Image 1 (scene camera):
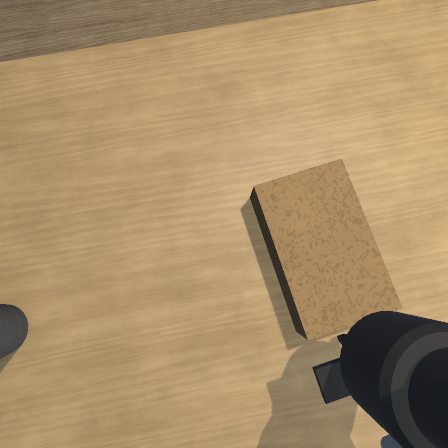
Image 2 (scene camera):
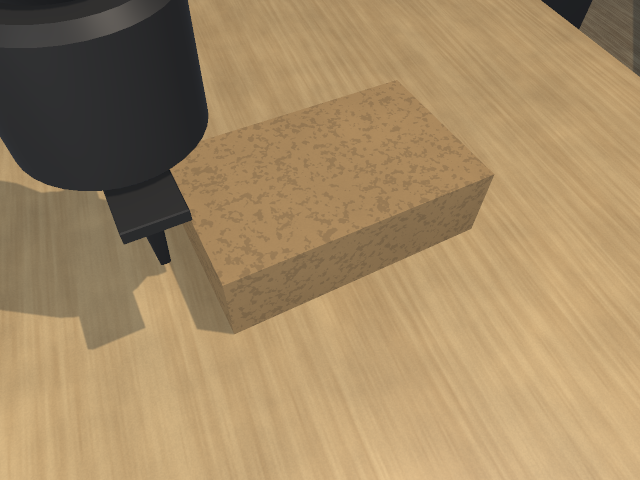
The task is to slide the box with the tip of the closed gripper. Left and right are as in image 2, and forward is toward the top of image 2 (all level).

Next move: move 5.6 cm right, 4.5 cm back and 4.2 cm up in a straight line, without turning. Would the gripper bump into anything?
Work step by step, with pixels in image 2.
Path of the gripper's tip: (164, 259) to (258, 292)
Height above the table: 1.0 cm to 5.2 cm
After 4.0 cm, a finger hits the box at (210, 260).
Answer: Yes.
